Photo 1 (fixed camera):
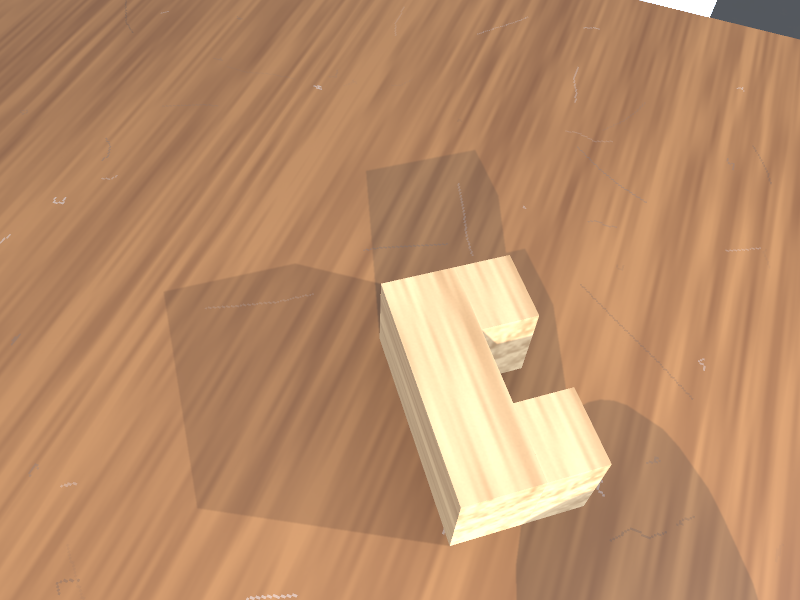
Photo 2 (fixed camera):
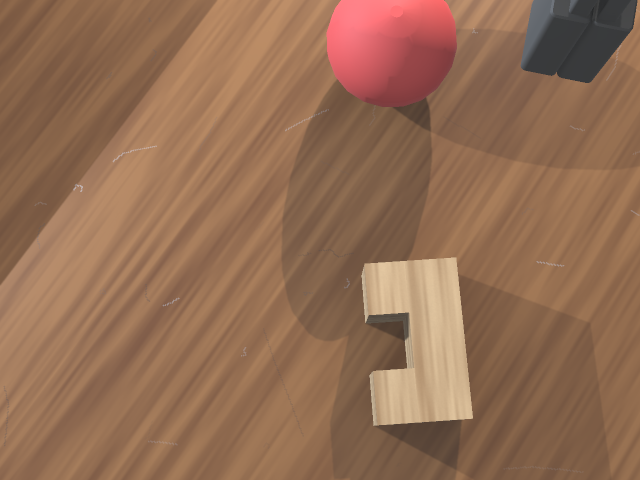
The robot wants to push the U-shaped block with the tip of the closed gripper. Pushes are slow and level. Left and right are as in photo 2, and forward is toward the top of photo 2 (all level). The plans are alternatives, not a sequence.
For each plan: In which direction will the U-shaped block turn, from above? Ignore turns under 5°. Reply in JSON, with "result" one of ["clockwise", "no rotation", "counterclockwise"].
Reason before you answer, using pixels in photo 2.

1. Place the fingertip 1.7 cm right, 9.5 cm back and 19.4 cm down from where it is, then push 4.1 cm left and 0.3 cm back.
Center of mass: [418, 342]
Path: [499, 411] to [413, 417]
Looking along the push, its line passes 3.4 cm left of the center of mass.
Pushing on the left turns it clockwise.
Answer: {"result": "clockwise"}

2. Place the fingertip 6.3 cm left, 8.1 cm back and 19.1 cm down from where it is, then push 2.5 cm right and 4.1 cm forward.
Center of mass: [418, 342]
Path: [328, 381] to [379, 295]
Looking along the push, its line passes 2.7 cm left of the center of mass.
Pushing on the left turns it clockwise.
Answer: {"result": "clockwise"}

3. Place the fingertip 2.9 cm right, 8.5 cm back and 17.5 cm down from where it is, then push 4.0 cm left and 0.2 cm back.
Center of mass: [418, 342]
Path: [533, 387] to [445, 392]
Looking along the push, its line passes 2.3 cm left of the center of mass.
Pushing on the left turns it clockwise.
Answer: {"result": "clockwise"}

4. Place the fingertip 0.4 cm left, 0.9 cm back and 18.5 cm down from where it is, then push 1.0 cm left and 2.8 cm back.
Center of mass: [418, 342]
Path: [451, 229] to [432, 287]
Looking along the push, its line passes 0.2 cm right of the center of mass.
That leaves almost no lever to turn it.
Answer: {"result": "no rotation"}
